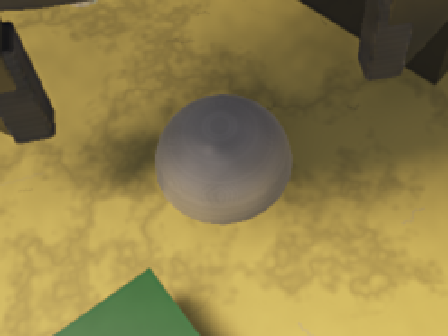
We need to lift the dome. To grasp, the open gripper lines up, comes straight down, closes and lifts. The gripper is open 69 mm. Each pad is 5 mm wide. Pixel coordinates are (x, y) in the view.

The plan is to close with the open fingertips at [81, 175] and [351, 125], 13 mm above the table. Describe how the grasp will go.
It slips out of the fingers as they lift.
